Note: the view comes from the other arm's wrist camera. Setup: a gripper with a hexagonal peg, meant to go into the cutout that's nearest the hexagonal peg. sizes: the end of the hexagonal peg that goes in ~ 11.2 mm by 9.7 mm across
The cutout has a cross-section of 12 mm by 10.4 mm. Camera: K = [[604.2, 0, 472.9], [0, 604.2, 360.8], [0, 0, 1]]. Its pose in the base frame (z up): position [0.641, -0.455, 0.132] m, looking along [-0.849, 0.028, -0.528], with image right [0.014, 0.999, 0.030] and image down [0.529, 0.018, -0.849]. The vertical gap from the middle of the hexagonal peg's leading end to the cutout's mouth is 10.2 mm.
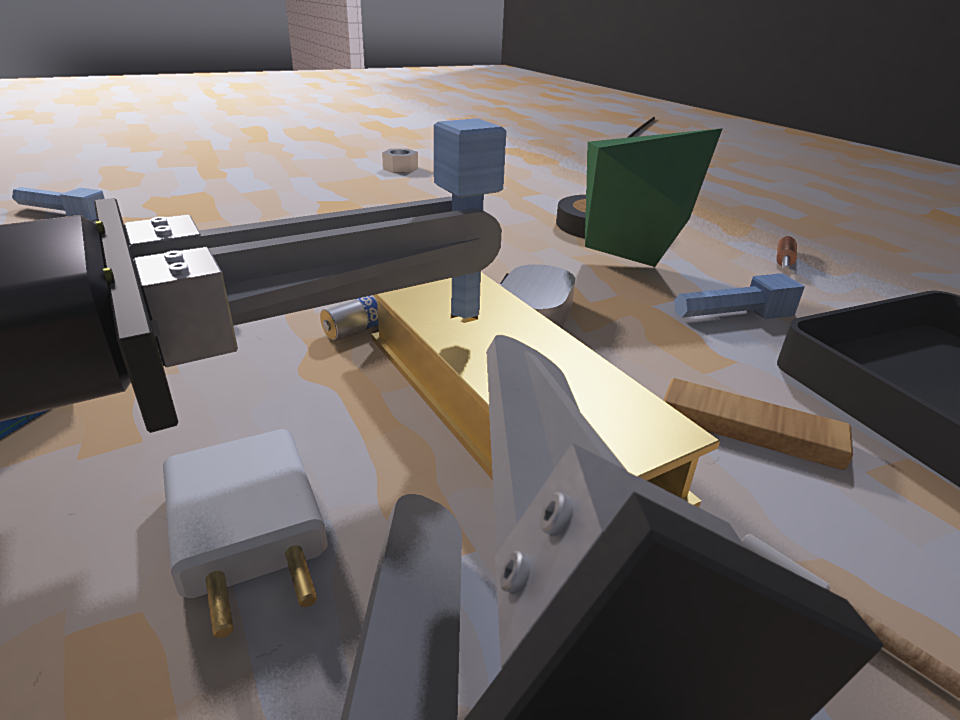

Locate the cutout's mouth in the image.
x=464, y=315
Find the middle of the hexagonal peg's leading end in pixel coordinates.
x=465, y=311
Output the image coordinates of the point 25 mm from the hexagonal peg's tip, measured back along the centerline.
x=466, y=242
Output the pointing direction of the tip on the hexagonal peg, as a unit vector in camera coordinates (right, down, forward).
[-0.03, 0.85, 0.53]
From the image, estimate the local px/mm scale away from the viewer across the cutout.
1.2
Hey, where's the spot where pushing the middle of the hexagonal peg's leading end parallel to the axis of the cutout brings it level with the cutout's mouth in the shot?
x=464, y=336
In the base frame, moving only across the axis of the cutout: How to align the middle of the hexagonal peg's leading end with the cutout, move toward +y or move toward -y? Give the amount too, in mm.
0 mm
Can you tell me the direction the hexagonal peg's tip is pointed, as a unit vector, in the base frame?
[0.00, 0.00, -1.00]
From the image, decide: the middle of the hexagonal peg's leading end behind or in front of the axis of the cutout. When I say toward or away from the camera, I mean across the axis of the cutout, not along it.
In front
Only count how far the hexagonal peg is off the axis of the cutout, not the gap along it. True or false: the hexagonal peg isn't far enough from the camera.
True
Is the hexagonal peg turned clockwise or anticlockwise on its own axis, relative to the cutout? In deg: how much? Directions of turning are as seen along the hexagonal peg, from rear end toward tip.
0°
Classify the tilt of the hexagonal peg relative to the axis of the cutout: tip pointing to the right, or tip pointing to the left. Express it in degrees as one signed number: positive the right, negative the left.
0
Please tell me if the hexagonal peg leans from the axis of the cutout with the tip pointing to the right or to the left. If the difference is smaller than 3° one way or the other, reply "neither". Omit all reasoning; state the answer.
neither
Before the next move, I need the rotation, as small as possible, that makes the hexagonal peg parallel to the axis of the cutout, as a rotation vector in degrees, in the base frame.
[0, 0, 0]
